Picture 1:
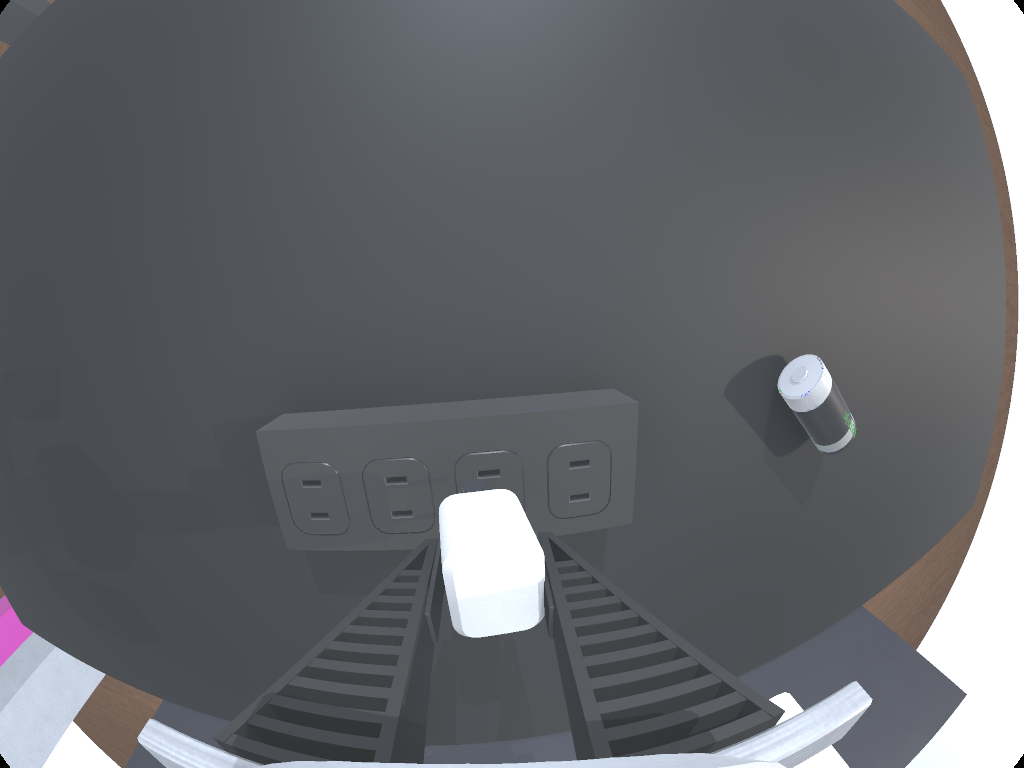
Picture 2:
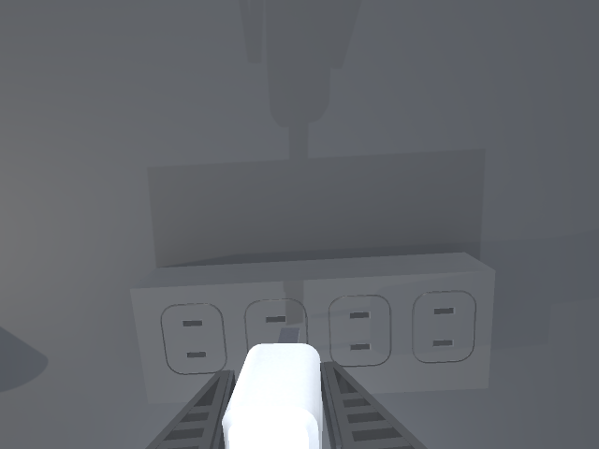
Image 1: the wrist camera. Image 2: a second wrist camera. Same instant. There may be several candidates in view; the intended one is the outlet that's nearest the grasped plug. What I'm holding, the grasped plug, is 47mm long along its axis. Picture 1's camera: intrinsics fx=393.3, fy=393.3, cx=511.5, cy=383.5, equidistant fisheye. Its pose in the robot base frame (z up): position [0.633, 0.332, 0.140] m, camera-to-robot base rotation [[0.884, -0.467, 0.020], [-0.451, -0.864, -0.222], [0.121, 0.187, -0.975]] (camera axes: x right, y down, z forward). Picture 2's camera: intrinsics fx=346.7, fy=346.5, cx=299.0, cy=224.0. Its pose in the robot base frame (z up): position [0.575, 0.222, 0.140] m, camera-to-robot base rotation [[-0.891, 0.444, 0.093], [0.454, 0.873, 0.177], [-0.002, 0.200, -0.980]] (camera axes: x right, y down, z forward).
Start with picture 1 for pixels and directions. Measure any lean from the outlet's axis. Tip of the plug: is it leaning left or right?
Left.
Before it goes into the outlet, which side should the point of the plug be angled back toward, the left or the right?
It should be angled back toward the right.
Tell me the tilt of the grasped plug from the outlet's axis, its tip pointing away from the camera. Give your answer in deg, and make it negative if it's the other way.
0
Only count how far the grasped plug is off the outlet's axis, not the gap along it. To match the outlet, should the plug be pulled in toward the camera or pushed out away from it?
Pushed out
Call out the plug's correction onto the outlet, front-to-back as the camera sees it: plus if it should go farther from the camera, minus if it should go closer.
+0.6 mm
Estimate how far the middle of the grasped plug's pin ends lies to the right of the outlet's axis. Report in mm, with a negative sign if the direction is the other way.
-5.6
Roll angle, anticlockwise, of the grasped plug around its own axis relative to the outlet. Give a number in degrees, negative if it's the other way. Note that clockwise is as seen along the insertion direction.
0
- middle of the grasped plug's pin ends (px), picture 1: [473, 500]
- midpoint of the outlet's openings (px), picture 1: [490, 491]
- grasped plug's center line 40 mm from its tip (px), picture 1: [493, 579]
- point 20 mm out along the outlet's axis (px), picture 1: [495, 522]
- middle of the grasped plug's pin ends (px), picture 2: [291, 346]
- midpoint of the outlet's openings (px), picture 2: [276, 335]
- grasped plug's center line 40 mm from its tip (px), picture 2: [275, 439]
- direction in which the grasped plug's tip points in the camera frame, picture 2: [0.08, -0.21, 0.98]
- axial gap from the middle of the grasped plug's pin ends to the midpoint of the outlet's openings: 6.5 mm
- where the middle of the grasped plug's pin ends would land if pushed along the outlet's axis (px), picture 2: [292, 336]
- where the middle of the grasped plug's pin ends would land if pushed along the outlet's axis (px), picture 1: [473, 491]
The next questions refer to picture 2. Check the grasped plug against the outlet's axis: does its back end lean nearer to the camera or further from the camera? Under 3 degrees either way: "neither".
neither
